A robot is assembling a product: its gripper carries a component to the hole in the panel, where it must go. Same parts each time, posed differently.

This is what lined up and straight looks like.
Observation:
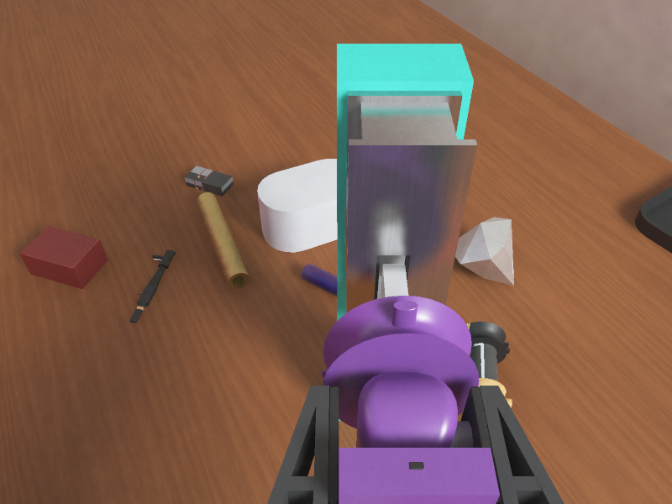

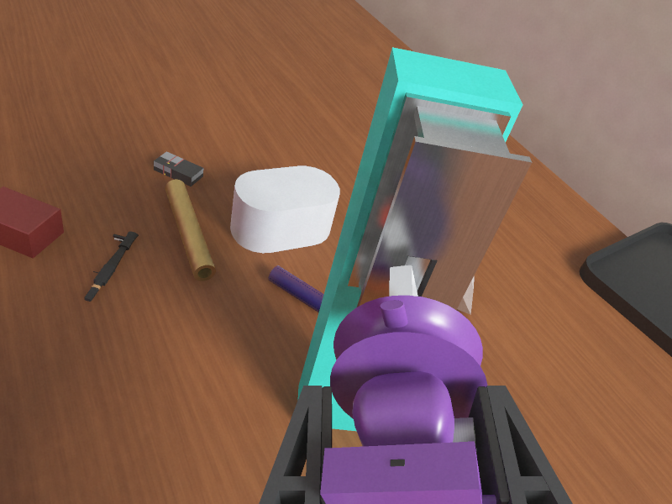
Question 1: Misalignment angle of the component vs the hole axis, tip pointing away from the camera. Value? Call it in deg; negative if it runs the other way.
0

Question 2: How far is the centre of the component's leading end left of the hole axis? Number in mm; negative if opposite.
1.0
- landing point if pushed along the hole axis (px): (405, 282)
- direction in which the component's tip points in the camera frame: [0.07, -0.69, 0.72]
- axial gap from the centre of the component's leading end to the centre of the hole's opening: 3.4 mm

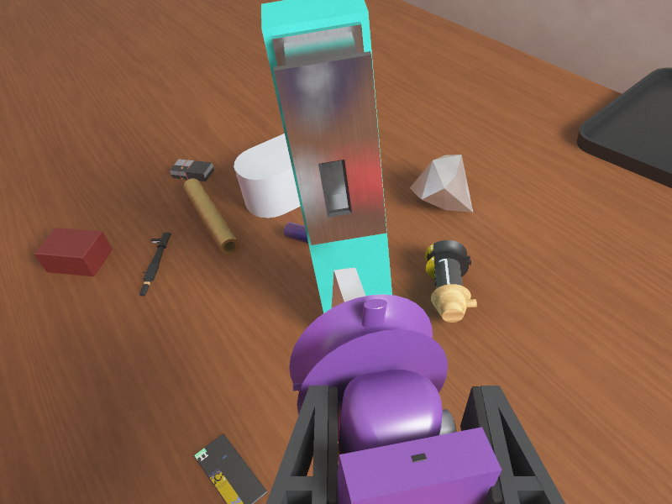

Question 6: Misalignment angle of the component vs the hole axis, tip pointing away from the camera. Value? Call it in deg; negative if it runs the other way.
0

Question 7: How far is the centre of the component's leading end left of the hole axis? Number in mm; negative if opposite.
3.3
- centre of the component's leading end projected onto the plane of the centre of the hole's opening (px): (325, 182)
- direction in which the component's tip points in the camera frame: [-0.23, -0.66, 0.71]
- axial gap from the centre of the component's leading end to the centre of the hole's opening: 53.3 mm

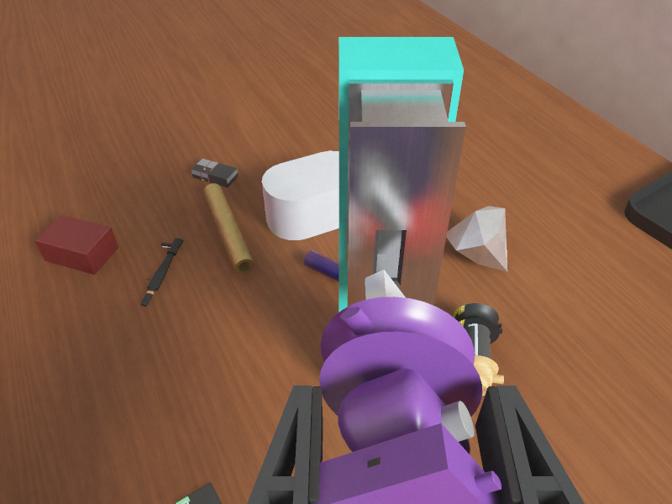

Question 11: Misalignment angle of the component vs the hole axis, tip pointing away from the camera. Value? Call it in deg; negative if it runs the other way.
4

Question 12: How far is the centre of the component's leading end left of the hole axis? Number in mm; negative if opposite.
-0.2
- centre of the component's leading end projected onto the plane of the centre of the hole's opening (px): (388, 253)
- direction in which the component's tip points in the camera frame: [0.00, -0.65, 0.76]
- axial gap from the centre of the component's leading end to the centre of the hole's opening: 17.4 mm

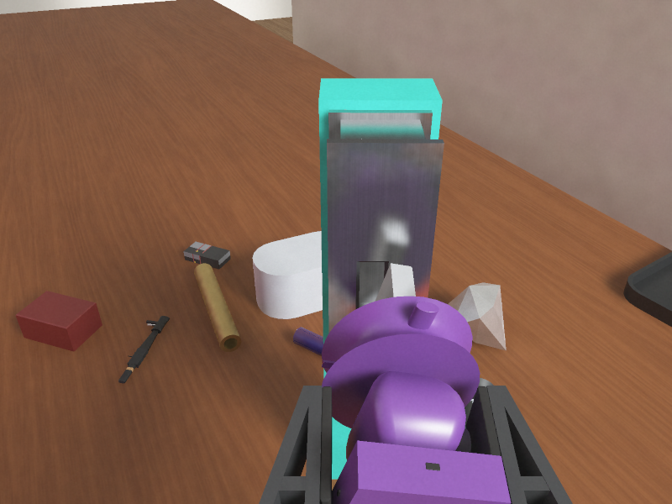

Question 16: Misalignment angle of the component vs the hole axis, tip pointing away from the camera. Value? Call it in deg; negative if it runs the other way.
-12

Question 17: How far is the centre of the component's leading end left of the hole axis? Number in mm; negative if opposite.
-5.7
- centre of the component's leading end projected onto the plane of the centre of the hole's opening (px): (389, 281)
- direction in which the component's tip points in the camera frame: [0.00, -0.70, 0.71]
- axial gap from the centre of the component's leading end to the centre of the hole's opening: 3.6 mm
